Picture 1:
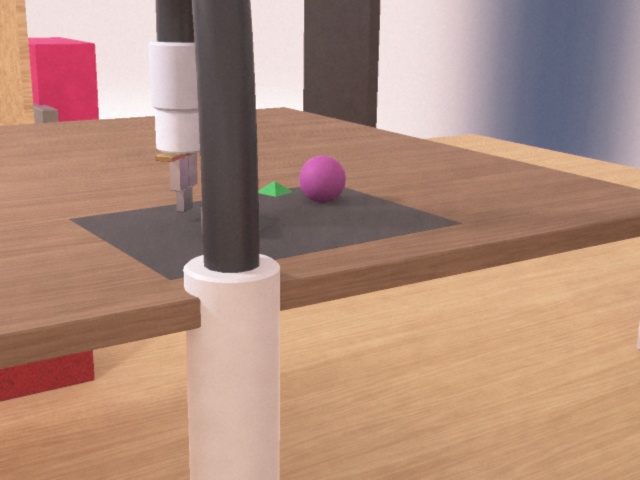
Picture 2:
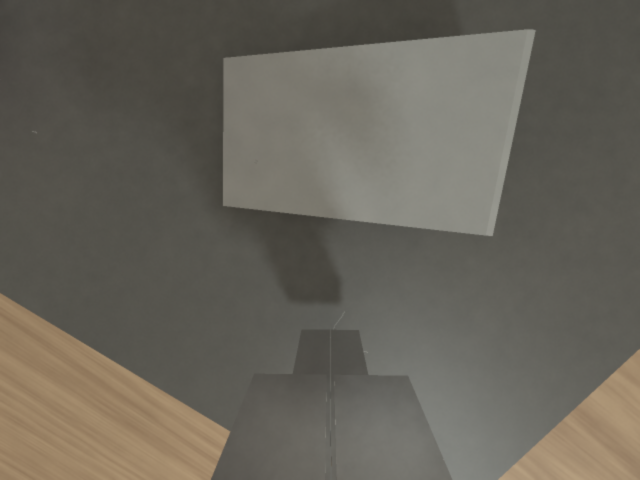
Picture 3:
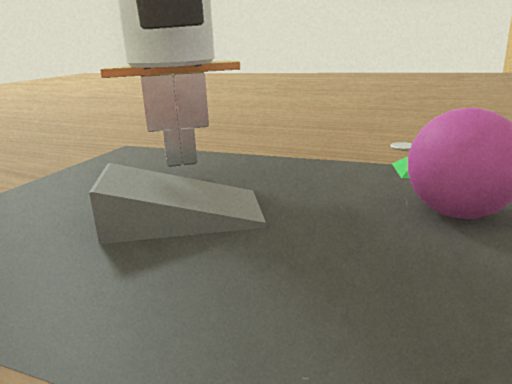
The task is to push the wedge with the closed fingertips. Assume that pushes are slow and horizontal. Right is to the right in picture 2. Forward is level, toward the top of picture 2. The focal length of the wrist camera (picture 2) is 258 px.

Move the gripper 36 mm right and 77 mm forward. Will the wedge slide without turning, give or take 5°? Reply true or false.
false
